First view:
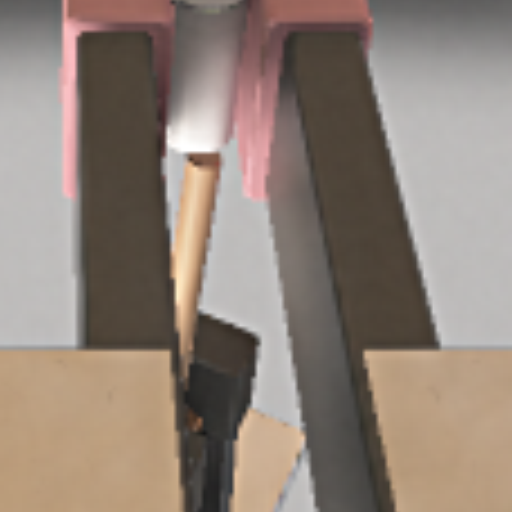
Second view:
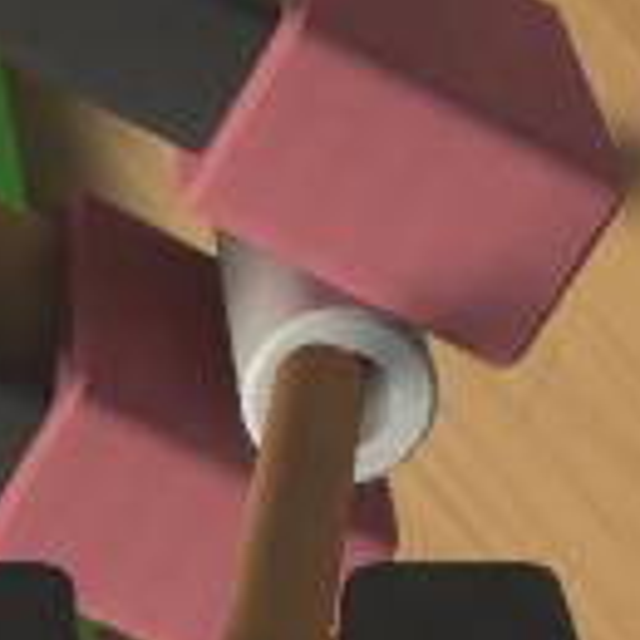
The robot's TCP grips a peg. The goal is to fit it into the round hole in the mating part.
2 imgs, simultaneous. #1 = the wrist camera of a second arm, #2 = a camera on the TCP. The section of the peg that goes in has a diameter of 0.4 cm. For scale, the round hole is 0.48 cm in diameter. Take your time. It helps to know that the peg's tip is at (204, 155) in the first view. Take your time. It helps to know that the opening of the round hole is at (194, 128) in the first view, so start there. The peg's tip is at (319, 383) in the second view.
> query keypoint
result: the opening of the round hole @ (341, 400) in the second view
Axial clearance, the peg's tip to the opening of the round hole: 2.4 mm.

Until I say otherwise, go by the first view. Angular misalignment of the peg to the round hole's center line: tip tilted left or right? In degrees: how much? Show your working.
Tip at (204, 155)
20 mm back along its center line: (184, 288)
If it were straight, that would be at (192, 271)
The difference has a component of 6.7 px left
At about 8.44 px/mm, that's 6.7 / 8.44 = 0.8 mm
Its back end leans asin(0.8 / 20) = 2° that way, so its tip points right
So: 2 degrees right

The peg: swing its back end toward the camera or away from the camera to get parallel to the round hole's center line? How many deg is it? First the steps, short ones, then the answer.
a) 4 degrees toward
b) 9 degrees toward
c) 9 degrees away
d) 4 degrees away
Tip at (204, 155)
20 mm back along its center line: (184, 288)
If it were straight, that would be at (192, 271)
The difference has a component of 19.7 px toward the camera
At about 6.6 px/mm, that's 19.7 / 6.6 = 3.0 mm
Its back end leans asin(3.0 / 20) = 9° that way, so its tip points away from the camera
So: c

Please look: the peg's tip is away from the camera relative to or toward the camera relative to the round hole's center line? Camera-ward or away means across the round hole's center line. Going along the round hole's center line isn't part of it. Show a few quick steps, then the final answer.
The first view: tip at (204, 155), round hole at (194, 128)
The second view: tip at (319, 383), round hole at (341, 400)
Let g be the gap along the axis, d the offset away from the first view's camera, and s the offset to the right in the first view
s ≈ 1.4 mm
In the first view it looks 2.9 mm out along the axis: 0.71 g - 0.71 d = 2.9
In the second view it looks -0.9 mm out along the axis: 0.42 g + 0.5 d - 0.76 s = -0.9
Solving: g = 2.4 mm, d = -1.7 mm
So: Toward

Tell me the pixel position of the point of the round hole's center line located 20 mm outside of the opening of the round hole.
(183, 245)

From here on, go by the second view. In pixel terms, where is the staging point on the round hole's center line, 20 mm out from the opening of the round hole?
(389, 614)

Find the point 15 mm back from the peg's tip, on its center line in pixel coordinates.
(294, 533)

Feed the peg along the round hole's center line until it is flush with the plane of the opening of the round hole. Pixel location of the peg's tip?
(314, 360)

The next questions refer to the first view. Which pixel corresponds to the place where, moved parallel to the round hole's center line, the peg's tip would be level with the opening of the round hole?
(206, 140)

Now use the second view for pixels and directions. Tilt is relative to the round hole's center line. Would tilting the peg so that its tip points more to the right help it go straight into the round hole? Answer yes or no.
no
